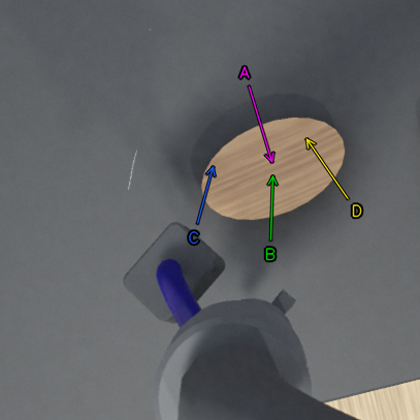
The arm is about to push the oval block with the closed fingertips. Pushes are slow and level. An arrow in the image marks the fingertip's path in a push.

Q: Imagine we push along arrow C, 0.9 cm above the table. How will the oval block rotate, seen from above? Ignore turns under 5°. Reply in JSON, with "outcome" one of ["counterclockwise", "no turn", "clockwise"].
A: {"outcome": "clockwise"}
